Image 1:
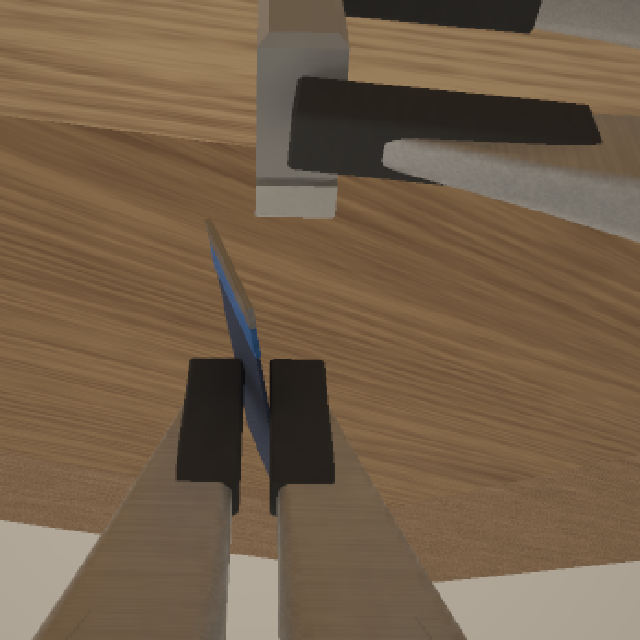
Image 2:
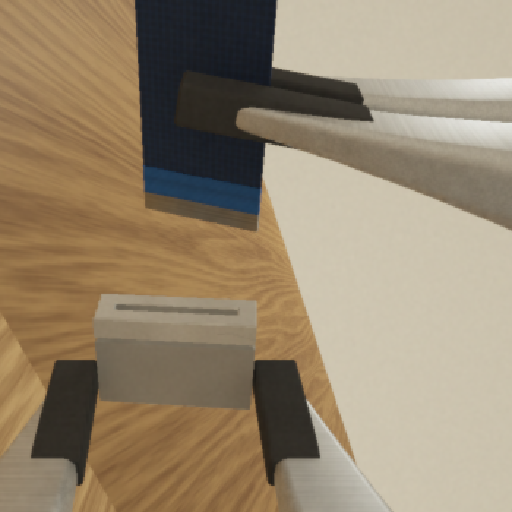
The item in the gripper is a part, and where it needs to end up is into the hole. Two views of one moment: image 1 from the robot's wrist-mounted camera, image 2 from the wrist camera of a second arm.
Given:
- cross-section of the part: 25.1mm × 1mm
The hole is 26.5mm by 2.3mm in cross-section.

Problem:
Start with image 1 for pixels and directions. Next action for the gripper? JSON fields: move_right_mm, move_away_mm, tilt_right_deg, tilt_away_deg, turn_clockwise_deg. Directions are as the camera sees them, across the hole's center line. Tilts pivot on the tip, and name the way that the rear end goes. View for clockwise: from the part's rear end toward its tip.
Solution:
{"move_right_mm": 9.5, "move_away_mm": 4.3, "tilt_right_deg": -8, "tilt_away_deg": 0, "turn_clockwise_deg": -17}

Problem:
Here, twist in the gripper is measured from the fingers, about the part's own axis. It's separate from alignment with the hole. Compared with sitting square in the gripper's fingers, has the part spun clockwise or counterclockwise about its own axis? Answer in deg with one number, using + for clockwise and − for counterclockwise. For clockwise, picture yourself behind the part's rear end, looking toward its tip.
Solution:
17
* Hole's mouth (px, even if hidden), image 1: (292, 150)
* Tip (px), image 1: (227, 260)
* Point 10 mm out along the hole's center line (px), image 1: (289, 209)
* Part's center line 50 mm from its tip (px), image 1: (265, 463)
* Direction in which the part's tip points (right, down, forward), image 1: [-0.14, -0.72, -0.68]
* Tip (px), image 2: (200, 218)
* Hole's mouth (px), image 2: (176, 308)
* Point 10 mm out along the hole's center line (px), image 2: (176, 267)
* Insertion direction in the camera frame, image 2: [0.00, 0.81, 0.59]
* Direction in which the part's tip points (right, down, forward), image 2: [0.02, 0.72, 0.70]
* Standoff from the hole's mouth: 16.7 mm
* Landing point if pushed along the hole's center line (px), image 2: (199, 287)
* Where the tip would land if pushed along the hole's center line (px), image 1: (225, 165)
